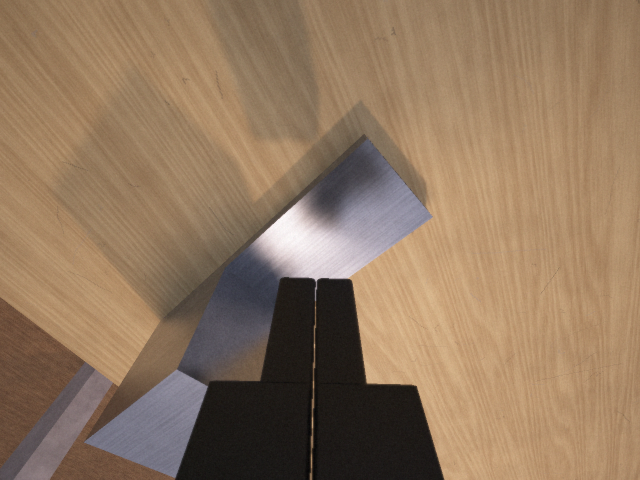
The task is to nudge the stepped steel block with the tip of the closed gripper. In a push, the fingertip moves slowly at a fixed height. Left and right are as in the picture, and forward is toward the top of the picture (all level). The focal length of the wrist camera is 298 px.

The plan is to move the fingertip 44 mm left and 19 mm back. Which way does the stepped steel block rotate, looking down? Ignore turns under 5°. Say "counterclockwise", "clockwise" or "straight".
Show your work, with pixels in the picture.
The push goes from [315, 293] to [205, 330].
In the picture, it goes mostly left.
The center of mass is at [225, 341]. Projected to the push's height, it's at [217, 366].
The push's line passes above the center of mass.
Pushing left, above the center of mass, turns it counterclockwise.
Answer: counterclockwise
